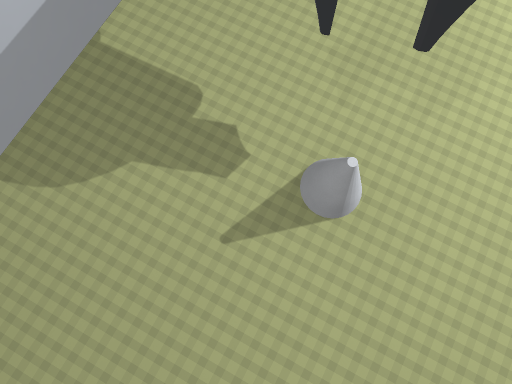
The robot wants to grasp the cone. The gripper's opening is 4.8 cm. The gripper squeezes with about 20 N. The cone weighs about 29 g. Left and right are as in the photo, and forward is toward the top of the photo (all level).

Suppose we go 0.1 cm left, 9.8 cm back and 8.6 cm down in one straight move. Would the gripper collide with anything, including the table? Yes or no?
Yes
